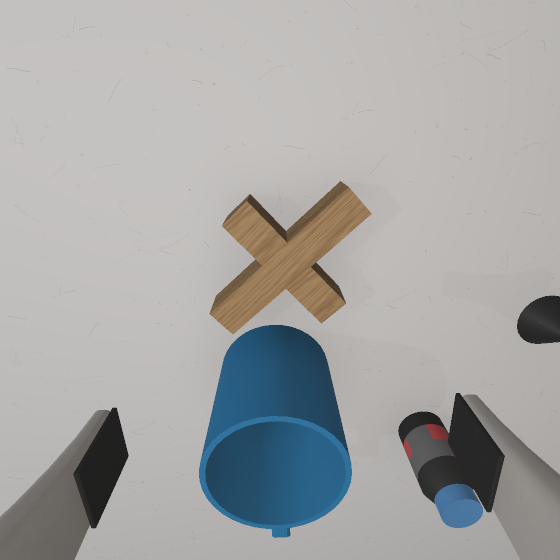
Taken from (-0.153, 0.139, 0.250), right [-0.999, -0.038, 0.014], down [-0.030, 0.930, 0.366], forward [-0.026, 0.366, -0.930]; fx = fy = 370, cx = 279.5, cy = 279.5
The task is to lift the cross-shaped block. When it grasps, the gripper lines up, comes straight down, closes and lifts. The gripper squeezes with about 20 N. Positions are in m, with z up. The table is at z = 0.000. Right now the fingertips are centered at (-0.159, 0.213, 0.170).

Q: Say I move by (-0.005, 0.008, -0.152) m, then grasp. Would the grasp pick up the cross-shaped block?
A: Yes

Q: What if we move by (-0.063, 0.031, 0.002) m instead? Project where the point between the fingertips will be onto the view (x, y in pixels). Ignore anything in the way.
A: (489, 513)

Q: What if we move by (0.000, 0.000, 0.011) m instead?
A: (288, 456)

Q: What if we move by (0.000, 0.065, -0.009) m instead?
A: (278, 547)

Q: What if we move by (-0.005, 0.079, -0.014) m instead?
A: (290, 558)
